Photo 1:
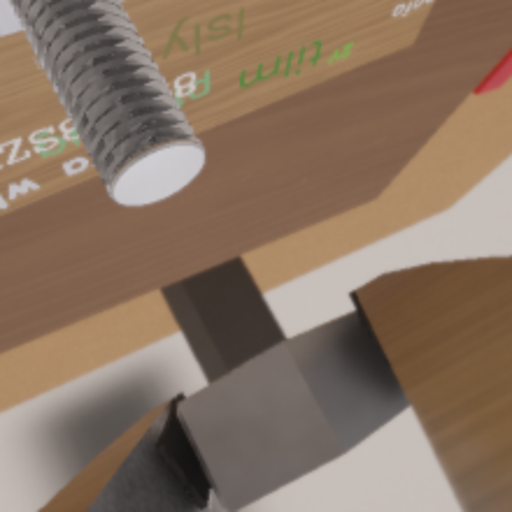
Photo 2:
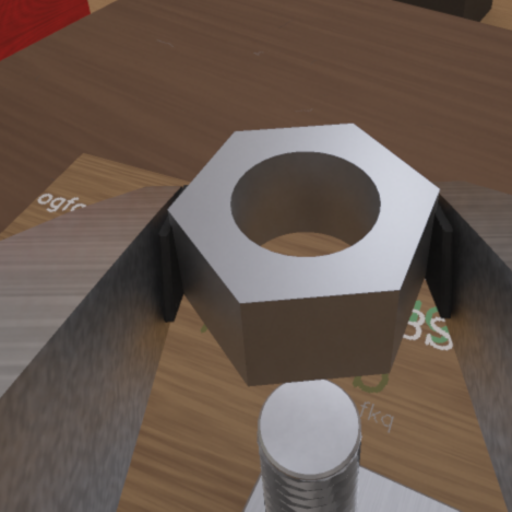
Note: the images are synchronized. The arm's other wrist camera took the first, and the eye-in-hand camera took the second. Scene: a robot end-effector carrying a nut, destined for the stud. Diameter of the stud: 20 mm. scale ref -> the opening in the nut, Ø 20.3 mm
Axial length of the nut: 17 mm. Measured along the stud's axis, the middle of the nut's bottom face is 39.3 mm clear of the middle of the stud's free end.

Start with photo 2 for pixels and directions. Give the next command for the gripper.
It's lined up and straight, so guide it straight on.
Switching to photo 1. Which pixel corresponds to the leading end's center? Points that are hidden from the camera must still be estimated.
(263, 363)
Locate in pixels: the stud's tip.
(160, 176)
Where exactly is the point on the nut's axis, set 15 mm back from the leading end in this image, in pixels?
(307, 445)
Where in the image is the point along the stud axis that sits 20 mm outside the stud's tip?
(210, 267)
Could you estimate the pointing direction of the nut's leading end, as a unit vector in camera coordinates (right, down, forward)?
[-0.48, -0.85, 0.23]
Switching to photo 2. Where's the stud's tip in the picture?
(309, 422)
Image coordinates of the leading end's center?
(305, 282)
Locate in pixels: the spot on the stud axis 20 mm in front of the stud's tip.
(308, 358)
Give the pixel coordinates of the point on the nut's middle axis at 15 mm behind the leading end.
(305, 209)
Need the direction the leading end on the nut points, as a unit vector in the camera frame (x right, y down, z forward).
[0.02, 0.82, 0.57]
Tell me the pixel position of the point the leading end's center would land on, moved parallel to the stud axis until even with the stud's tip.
(308, 422)
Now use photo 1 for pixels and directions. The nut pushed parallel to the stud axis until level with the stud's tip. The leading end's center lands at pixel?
(160, 176)
